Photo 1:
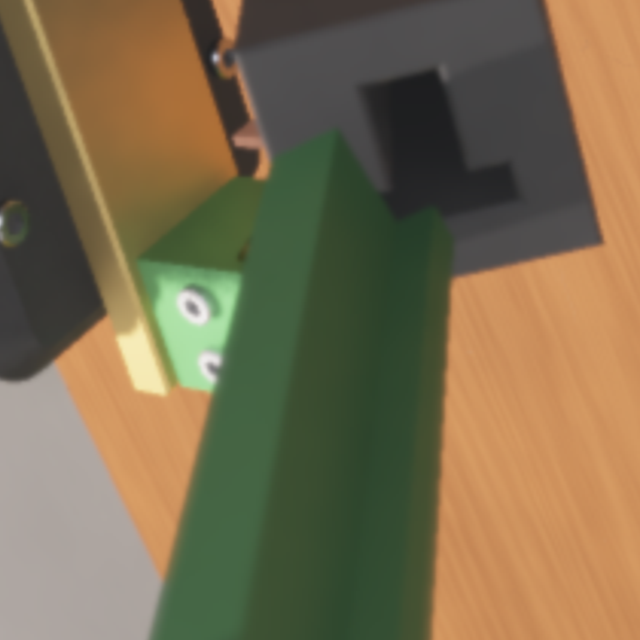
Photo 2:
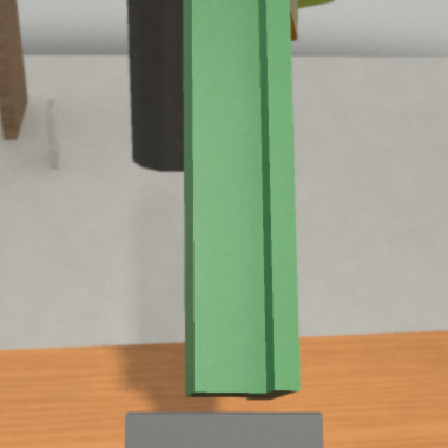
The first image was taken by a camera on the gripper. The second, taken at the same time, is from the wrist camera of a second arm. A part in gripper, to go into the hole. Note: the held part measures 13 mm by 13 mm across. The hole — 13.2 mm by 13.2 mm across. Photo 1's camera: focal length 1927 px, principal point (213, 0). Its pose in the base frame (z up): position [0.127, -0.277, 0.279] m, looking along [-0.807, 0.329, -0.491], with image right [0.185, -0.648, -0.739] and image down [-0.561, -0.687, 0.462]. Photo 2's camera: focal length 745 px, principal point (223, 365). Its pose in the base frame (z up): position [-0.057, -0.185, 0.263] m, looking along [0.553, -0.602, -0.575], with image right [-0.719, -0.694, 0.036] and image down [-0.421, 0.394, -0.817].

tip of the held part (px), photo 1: (344, 207)
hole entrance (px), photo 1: (421, 151)
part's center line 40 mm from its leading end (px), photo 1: (292, 513)
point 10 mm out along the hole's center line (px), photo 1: (425, 209)
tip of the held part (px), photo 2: (237, 395)
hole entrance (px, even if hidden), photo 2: (224, 424)
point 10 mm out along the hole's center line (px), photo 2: (224, 355)
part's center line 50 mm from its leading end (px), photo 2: (232, 45)
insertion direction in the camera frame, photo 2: [0.00, 0.98, -0.21]
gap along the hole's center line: 3.0 mm
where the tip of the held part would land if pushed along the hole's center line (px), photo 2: (237, 417)
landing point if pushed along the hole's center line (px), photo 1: (344, 190)
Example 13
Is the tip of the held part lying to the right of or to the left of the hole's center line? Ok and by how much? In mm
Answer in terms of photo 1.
left, 6.3 mm
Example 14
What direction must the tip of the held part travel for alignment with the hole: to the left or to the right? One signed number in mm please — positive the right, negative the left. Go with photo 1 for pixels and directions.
6.3
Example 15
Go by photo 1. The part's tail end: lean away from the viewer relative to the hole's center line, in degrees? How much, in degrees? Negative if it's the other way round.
0
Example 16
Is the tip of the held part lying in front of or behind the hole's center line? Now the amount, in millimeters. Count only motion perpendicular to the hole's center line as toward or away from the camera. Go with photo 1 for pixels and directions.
behind, 3.4 mm
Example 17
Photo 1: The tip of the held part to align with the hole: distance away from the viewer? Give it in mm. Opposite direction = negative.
-3.4
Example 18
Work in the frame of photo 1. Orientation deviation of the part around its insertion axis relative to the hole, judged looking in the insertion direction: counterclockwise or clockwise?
counterclockwise
